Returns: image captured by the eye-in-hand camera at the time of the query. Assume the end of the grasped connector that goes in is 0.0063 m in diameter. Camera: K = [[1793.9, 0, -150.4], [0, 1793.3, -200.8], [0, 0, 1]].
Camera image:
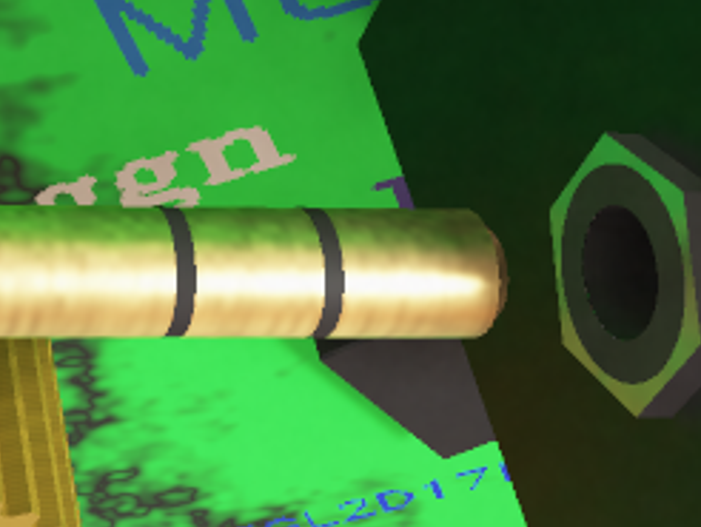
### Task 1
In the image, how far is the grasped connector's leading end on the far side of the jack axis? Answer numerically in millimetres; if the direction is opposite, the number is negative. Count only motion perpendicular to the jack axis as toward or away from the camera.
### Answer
2.3
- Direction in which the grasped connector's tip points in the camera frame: [0.99, 0.04, 0.13]
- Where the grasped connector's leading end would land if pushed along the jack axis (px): (594, 274)
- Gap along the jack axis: 6.0 mm
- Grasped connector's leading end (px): (486, 272)
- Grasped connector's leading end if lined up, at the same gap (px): (509, 269)
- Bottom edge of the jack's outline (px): (625, 340)
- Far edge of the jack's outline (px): (583, 271)
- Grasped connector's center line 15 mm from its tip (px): (204, 271)
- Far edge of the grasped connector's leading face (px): (466, 272)
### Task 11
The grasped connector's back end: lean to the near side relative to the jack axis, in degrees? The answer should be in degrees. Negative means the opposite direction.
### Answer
-1
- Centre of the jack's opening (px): (619, 271)
